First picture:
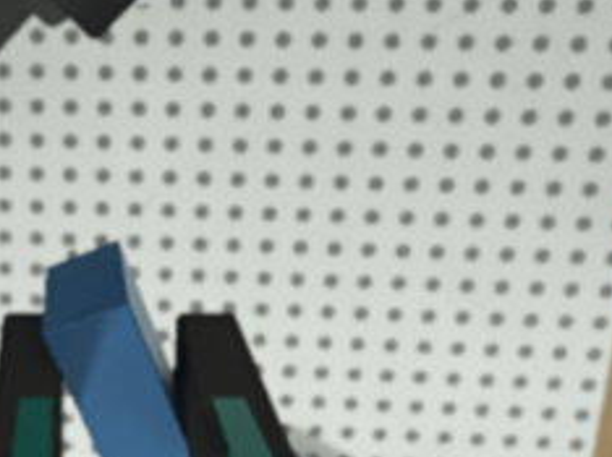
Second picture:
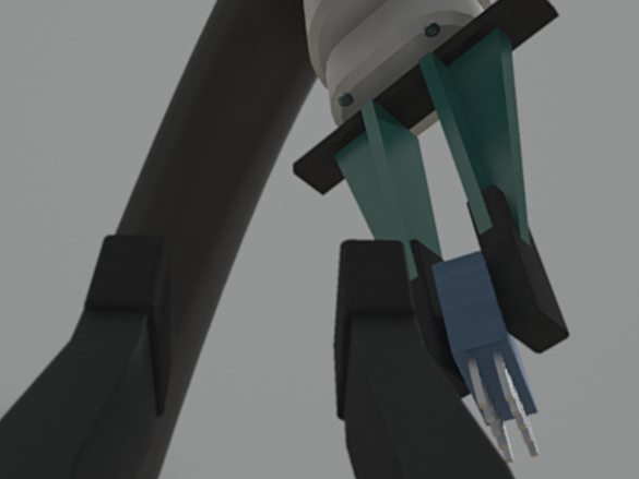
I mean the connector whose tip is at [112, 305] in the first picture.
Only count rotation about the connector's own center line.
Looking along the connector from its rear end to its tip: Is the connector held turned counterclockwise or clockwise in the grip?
Counterclockwise

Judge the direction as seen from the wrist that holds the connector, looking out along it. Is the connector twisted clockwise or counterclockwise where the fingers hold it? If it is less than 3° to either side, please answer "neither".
Counterclockwise
